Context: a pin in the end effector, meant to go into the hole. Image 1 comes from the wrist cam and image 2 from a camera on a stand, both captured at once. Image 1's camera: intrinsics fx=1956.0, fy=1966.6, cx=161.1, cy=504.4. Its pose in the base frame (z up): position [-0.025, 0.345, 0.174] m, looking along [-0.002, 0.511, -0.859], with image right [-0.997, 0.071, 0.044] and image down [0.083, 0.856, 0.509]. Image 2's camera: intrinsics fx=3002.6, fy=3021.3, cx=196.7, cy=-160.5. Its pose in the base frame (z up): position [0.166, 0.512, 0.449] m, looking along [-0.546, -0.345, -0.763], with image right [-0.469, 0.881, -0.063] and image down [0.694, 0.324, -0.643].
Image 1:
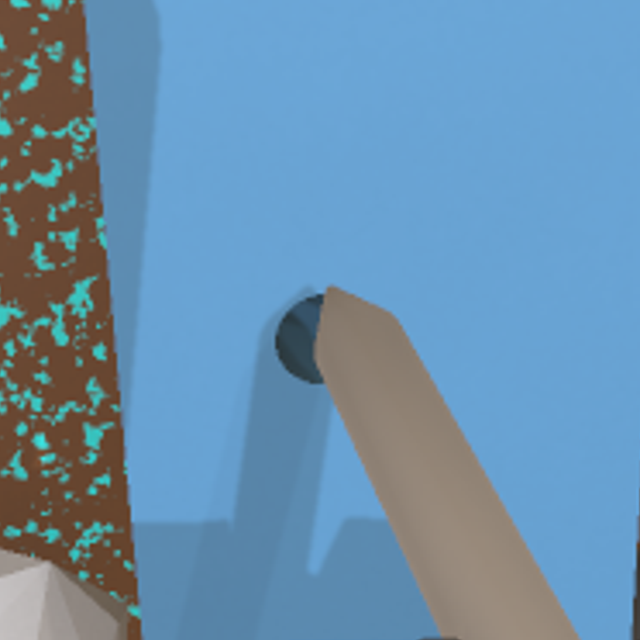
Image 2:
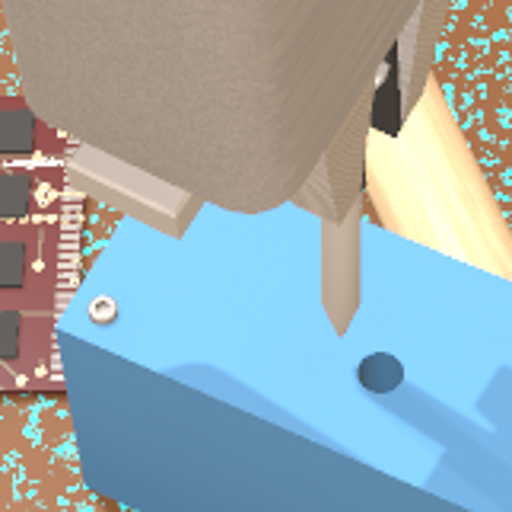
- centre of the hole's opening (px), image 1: [325, 339]
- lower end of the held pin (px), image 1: [331, 291]
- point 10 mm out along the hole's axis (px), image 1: [342, 406]
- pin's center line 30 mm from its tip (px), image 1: [448, 519]
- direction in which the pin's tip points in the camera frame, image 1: [-0.13, -0.49, 0.86]
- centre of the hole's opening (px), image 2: [380, 372]
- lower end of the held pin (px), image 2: [340, 335]
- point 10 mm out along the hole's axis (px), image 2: [379, 338]
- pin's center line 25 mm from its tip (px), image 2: [341, 232]
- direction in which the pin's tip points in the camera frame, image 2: [0.03, 0.70, 0.71]
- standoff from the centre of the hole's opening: 6.1 mm
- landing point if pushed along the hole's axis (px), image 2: [341, 356]
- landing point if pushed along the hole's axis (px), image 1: [320, 254]
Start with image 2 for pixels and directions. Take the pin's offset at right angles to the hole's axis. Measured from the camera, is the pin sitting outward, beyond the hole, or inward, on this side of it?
Outward
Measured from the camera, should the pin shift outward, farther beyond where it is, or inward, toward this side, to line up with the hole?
Inward
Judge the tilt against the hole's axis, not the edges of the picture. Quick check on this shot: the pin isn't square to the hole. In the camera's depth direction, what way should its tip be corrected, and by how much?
Away from the camera, 5°
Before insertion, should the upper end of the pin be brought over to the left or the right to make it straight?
left
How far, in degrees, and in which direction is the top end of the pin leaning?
2° to the right
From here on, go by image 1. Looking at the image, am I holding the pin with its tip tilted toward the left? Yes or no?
Yes
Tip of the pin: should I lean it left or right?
Right.
